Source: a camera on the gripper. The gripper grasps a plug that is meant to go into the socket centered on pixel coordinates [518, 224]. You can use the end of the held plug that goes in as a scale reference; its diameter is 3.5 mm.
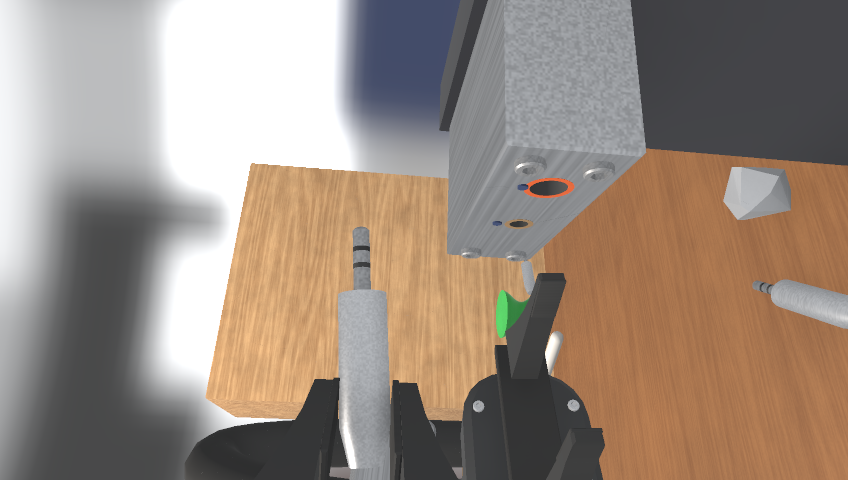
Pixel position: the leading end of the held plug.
(360,228)

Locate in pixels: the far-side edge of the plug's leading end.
(361,230)

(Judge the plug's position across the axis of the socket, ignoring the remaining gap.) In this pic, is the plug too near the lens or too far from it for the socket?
Too near

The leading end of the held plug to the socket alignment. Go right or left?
Right

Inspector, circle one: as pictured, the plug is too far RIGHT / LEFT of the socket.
Left

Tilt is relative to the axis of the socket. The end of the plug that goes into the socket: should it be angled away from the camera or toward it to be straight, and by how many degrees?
Away from the camera, 2°

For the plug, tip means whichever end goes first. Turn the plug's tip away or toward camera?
away

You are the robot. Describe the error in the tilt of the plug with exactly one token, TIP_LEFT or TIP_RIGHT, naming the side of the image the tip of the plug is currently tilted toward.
TIP_LEFT

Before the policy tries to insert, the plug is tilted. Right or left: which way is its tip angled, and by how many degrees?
Left, 5 degrees

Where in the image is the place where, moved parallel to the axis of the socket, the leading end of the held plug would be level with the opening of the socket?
(362,212)

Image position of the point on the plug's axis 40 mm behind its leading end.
(365,429)

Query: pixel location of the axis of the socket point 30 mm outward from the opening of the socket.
(521,364)

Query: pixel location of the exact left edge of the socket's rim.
(509,223)

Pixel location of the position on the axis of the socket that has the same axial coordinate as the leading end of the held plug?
(519,239)
